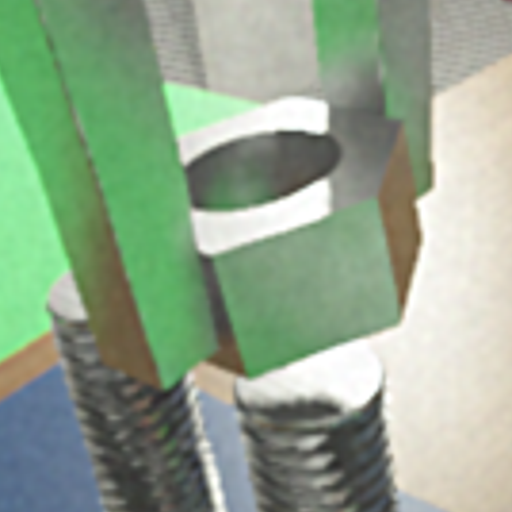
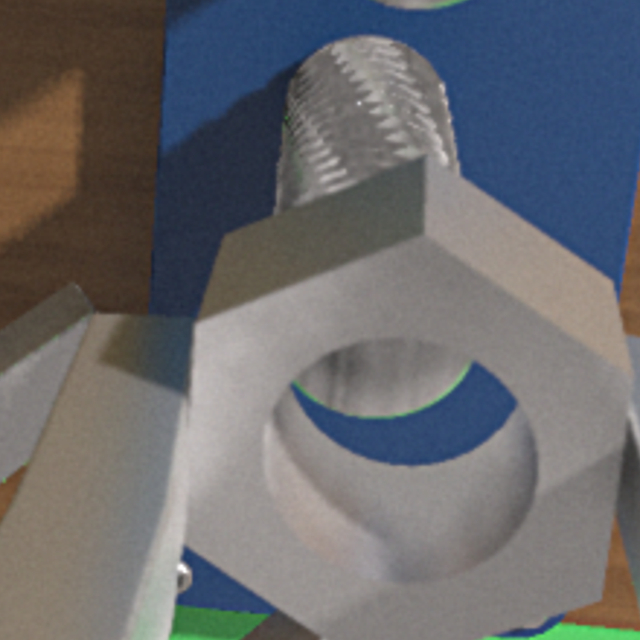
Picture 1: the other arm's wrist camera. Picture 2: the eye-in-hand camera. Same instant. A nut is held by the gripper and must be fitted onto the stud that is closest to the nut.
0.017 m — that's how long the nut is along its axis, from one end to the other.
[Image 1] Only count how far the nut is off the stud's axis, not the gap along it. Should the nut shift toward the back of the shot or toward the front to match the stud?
Toward the front
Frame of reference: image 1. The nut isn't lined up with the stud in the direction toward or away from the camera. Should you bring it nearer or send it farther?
Nearer
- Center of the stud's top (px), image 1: (308, 376)
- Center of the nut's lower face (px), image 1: (287, 289)
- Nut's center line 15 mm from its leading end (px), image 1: (259, 182)
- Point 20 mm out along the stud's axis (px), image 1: (288, 237)
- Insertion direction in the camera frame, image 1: [0.09, 0.77, 0.63]
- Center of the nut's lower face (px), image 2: (404, 357)
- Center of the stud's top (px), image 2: (374, 330)
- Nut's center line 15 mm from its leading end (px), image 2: (400, 449)
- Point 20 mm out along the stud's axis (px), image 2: (380, 458)
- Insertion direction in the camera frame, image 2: [0.07, -0.32, 0.94]
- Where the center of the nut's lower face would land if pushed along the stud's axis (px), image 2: (400, 296)
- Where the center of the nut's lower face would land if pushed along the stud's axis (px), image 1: (297, 358)
